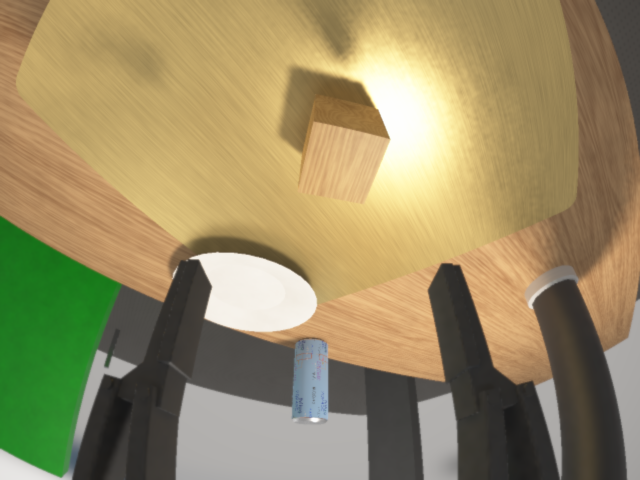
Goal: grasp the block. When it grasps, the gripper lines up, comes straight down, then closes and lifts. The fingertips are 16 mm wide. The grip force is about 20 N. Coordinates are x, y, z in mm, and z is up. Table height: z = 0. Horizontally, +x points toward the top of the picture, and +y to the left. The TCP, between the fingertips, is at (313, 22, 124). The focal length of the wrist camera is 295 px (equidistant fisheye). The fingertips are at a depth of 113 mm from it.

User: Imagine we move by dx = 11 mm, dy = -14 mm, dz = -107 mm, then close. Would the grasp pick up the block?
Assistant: Yes

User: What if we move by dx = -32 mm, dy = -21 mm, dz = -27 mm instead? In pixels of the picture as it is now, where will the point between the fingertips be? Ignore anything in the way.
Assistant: (361, 269)

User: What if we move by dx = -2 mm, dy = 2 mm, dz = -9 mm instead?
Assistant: (315, 263)

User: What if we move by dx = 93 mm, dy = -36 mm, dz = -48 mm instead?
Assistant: (424, 4)

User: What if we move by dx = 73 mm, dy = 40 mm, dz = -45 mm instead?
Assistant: (214, 56)
